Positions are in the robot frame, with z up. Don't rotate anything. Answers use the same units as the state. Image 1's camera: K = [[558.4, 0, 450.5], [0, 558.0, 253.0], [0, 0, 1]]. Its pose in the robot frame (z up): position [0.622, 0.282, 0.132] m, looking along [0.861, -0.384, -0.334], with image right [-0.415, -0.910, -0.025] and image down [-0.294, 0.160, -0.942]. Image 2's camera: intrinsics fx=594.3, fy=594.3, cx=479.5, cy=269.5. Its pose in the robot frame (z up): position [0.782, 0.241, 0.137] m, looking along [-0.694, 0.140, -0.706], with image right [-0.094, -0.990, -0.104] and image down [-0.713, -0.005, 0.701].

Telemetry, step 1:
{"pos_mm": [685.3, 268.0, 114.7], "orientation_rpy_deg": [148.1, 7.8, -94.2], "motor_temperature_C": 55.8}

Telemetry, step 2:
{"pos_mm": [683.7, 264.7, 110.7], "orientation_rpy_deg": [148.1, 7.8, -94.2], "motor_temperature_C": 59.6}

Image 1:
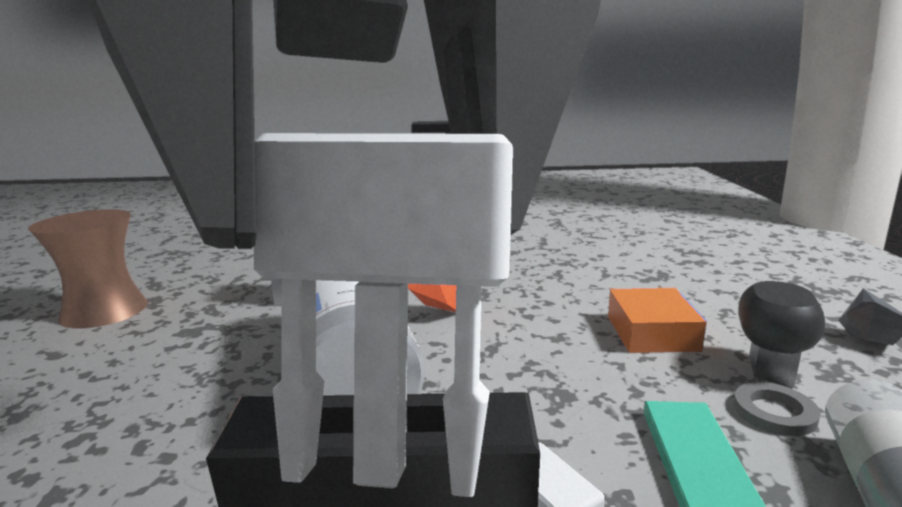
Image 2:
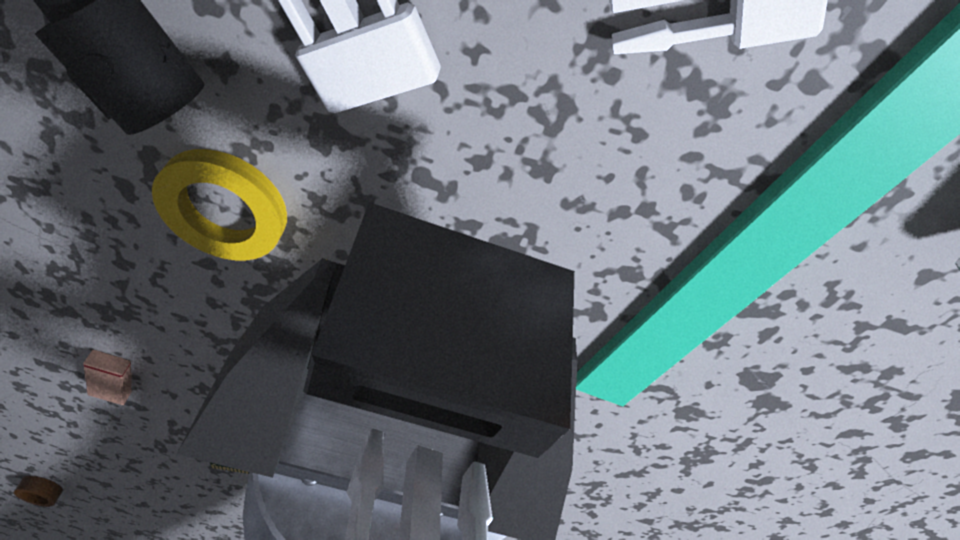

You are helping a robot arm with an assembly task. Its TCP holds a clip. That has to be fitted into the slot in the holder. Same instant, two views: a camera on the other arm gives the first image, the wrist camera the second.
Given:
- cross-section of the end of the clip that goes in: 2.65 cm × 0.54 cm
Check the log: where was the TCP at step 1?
[685.3, 268.0, 114.7]

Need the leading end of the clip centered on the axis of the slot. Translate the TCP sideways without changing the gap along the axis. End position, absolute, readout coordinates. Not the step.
[697.4, 262.1, 111.6]
